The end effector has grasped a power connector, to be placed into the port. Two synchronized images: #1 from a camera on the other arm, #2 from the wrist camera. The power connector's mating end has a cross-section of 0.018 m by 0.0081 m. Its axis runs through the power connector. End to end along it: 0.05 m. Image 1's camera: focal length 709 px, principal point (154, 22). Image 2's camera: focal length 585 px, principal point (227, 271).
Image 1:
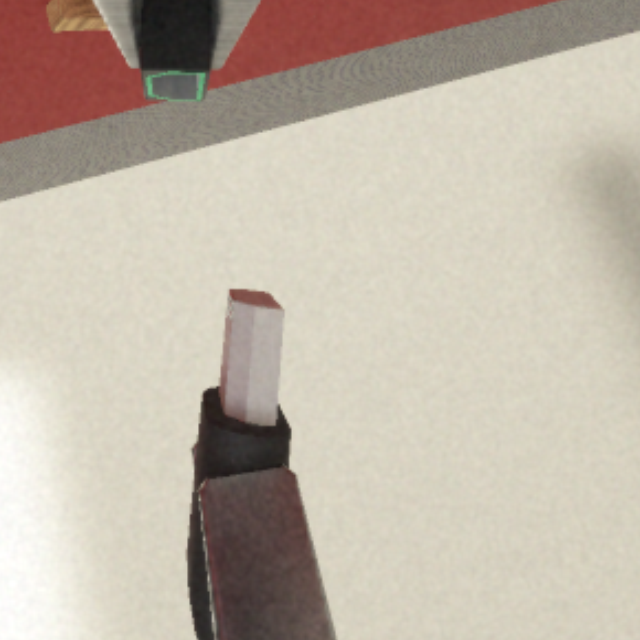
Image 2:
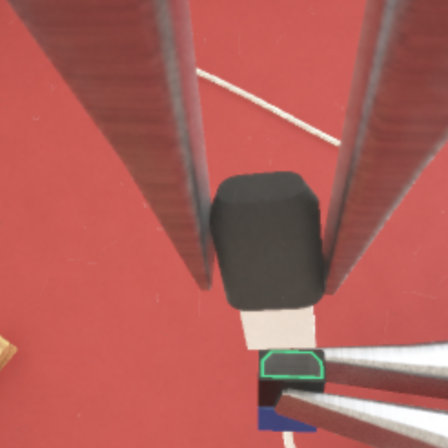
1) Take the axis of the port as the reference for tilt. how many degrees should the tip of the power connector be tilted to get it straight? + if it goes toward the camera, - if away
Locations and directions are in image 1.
-7°
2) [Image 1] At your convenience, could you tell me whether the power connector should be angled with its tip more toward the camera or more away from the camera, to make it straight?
Away
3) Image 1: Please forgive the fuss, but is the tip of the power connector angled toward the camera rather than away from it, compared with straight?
Yes
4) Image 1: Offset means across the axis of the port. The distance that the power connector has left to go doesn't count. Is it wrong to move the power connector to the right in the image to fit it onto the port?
Yes
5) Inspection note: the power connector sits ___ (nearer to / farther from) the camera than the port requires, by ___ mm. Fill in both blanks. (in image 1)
Farther from, 6 mm
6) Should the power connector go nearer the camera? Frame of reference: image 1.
Yes
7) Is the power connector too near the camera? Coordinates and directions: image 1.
No
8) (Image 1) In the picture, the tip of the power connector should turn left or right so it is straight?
left
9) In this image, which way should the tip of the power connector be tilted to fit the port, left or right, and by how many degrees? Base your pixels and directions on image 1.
Left, 6 degrees
